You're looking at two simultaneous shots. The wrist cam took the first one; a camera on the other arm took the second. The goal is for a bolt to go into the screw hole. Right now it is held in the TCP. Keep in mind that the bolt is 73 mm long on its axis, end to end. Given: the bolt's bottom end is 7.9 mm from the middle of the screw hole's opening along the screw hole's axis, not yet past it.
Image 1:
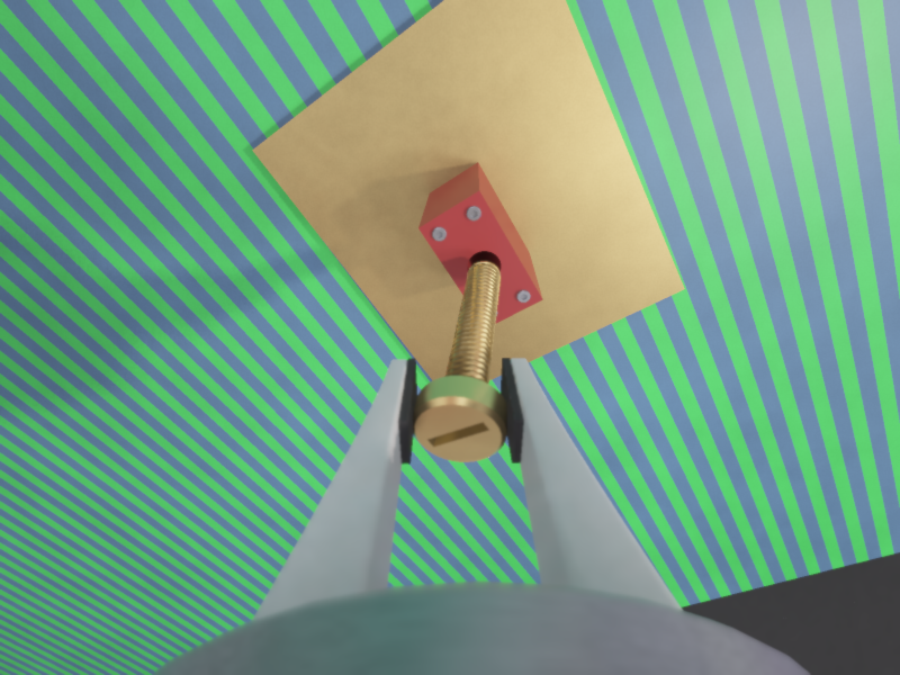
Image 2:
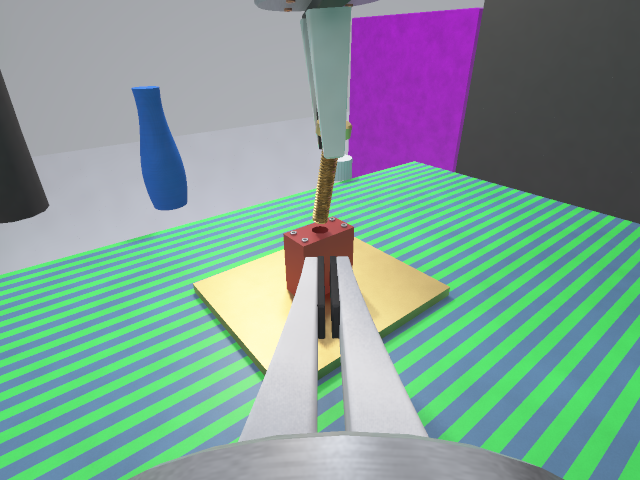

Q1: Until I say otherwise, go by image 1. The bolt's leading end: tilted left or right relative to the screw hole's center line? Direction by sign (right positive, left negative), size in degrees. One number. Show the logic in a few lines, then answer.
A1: Leading end at (484, 275)
50 mm back along its center line: (468, 370)
If it were straight, that would be at (488, 351)
The difference has a component of 21.0 px left
At about 3.76 px/mm, that's 21.0 / 3.76 = 5.6 mm
Its rear end leans asin(5.6 / 50) = 6° that way, so its leading end points right
So: 6
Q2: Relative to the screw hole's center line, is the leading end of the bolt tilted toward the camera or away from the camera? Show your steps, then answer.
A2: If it were straight, the bolt would be seen about 23° from end-on
It's seen about 31° from end-on
Its rear end leans 31 - 23 = 8° away from the camera, so its leading end points toward the camera
So: Toward
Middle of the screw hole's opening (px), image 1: (484, 267)
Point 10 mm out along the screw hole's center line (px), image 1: (484, 278)
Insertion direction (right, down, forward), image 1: [0.04, -0.51, 0.86]
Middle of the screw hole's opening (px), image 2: (320, 229)
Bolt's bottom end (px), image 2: (319, 220)
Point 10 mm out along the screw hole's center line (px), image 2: (319, 217)
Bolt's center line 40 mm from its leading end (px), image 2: (327, 169)
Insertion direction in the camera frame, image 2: [0.01, 0.88, 0.47]
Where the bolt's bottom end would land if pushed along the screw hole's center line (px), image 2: (319, 229)
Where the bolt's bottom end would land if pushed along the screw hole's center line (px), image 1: (483, 266)
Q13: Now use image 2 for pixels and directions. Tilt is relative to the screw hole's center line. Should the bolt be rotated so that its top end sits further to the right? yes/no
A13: no
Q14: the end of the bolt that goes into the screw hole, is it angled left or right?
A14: left
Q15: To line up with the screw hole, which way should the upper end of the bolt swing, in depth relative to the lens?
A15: Away from the lens
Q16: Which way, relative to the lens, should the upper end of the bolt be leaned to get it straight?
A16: Away from the lens
